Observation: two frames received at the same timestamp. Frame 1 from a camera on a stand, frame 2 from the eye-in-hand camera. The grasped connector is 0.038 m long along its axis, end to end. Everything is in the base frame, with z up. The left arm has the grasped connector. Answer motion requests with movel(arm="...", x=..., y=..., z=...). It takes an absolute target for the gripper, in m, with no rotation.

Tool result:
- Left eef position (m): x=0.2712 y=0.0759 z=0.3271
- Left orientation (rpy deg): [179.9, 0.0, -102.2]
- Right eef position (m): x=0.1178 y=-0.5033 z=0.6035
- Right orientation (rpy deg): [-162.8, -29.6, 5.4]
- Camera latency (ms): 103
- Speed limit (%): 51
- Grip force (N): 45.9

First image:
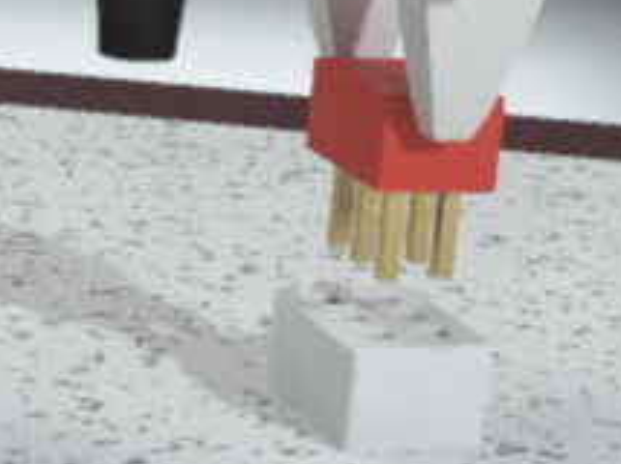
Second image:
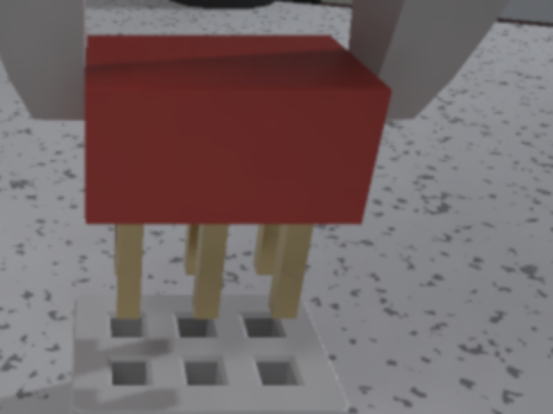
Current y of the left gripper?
0.0759 m
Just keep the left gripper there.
movel(arm="left", x=0.2712, y=0.0759, z=0.3271)
